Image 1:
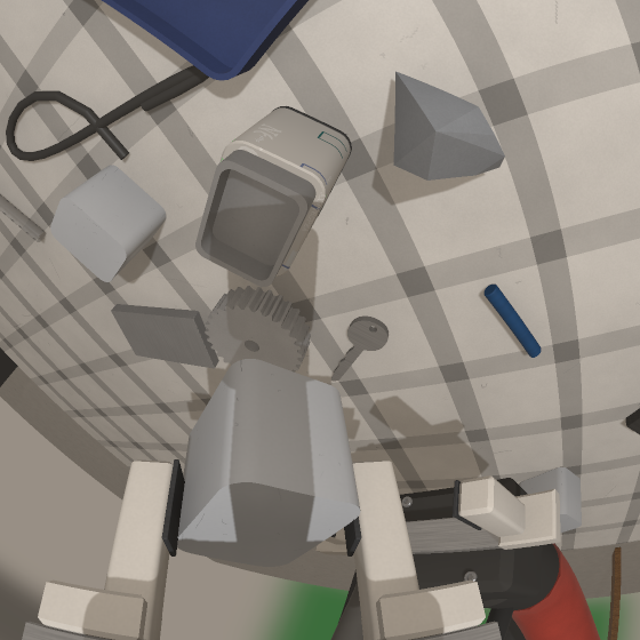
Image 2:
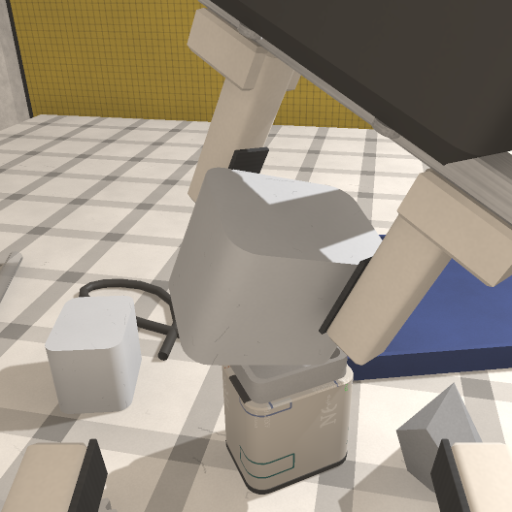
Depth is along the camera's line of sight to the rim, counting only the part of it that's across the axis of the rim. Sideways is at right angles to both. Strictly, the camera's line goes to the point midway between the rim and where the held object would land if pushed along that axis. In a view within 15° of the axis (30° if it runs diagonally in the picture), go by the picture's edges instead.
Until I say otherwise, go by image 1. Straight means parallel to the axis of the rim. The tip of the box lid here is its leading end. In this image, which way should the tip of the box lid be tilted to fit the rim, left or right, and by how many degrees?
Right, 16 degrees
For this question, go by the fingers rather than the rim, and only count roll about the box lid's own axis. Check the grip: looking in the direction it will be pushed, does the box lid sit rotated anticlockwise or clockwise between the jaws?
It sits rotated clockwise between the jaws.
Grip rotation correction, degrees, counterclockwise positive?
+26°
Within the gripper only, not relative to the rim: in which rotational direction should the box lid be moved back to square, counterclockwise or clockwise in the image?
Counterclockwise
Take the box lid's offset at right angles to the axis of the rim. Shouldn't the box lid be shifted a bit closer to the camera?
Yes
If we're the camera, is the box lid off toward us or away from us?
away from us
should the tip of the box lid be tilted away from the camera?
no
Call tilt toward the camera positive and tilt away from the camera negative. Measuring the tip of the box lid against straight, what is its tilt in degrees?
-16°
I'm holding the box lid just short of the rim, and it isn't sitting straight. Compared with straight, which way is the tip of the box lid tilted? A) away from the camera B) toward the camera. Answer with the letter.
A
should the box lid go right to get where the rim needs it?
no
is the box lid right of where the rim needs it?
yes
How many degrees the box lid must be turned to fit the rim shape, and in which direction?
6° counterclockwise
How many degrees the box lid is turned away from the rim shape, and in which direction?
6° clockwise
